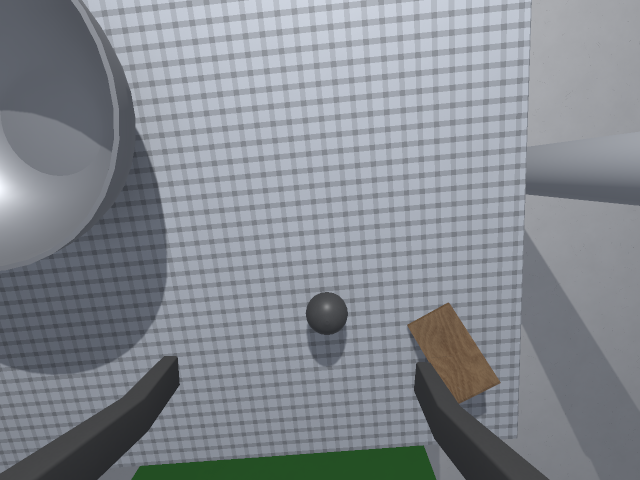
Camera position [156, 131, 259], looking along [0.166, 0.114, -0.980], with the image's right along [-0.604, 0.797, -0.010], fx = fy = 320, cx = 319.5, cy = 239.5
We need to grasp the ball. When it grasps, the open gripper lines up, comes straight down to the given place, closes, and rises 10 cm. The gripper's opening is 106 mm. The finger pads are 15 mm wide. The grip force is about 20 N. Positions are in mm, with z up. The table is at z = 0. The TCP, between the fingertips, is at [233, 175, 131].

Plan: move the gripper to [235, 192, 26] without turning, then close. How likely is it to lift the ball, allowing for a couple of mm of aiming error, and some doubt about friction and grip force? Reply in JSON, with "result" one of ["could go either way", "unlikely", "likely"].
{"result": "could go either way"}

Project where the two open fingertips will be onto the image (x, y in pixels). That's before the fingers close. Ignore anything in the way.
[256, 303] and [392, 306]
